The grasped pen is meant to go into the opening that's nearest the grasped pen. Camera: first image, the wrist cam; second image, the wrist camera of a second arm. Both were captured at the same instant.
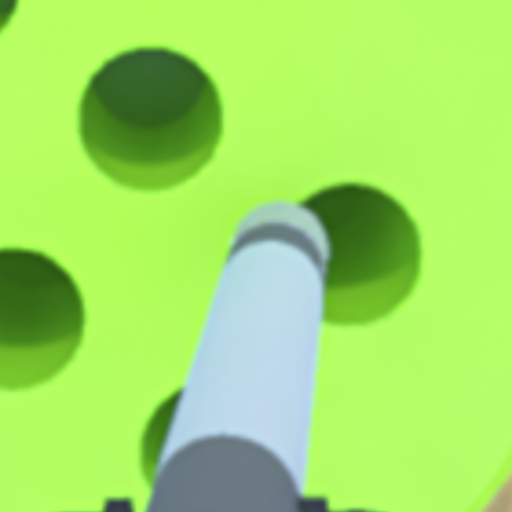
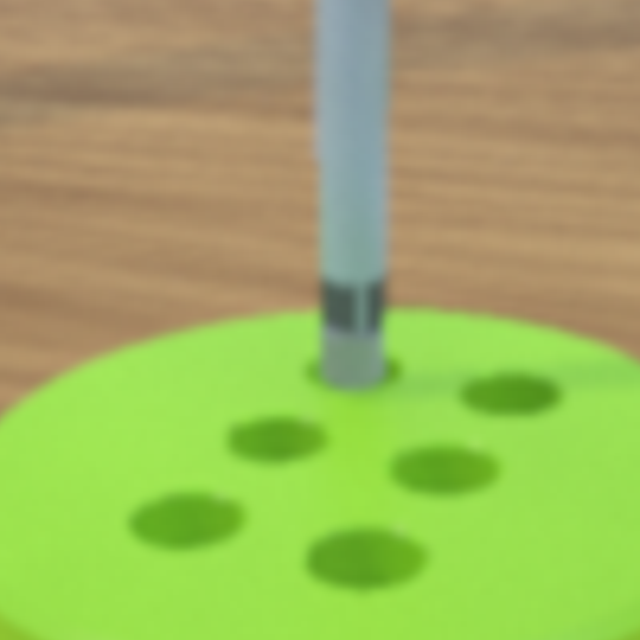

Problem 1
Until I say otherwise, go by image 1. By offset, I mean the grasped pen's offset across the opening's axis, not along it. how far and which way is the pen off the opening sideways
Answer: 7.1 mm left

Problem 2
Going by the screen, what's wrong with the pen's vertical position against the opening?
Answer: It's high

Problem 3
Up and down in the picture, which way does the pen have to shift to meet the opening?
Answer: Down

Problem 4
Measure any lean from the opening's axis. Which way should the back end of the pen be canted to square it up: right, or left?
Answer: It should be canted right.

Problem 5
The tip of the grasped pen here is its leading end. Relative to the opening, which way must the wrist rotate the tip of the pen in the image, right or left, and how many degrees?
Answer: Left, 7 degrees

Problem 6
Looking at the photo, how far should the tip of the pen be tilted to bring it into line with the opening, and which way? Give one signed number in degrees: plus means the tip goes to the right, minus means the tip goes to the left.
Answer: -7°
